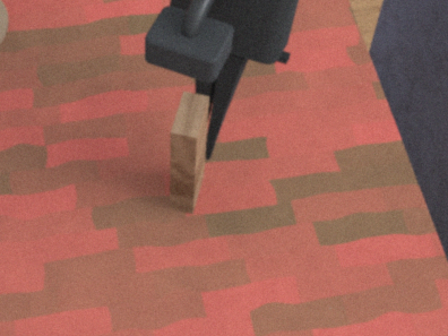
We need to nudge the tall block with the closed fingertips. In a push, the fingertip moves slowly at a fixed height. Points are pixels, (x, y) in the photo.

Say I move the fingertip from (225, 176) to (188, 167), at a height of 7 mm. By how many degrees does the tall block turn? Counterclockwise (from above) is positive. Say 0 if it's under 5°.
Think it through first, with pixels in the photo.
In the photo, it goes mostly left.
The center of mass is at (188, 155). Projected to the push's height, it's at (187, 187).
The push's line passes above the center of mass.
Pushing left, above the center of mass, turns it counterclockwise.
Answer: 39
